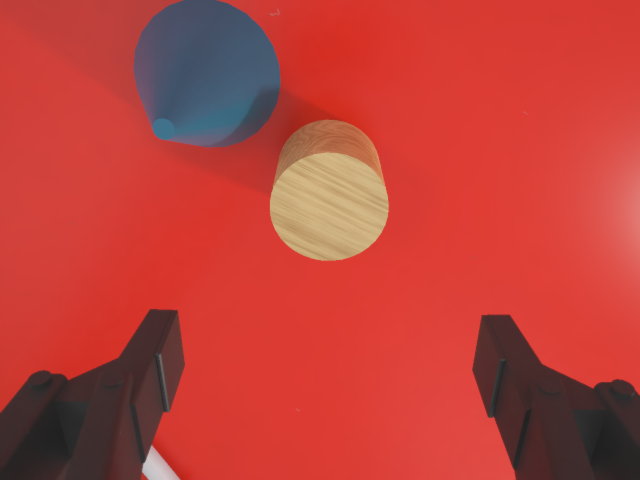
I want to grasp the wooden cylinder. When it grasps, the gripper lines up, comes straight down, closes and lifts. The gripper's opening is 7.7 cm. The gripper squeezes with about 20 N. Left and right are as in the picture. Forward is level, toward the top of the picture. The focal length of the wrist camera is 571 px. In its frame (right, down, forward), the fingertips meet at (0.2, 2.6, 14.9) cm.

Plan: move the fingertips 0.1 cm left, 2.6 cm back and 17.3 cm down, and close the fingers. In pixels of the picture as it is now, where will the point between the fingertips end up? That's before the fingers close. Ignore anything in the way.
(325, 181)

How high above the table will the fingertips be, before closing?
1.5 cm

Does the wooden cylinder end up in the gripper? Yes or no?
Yes
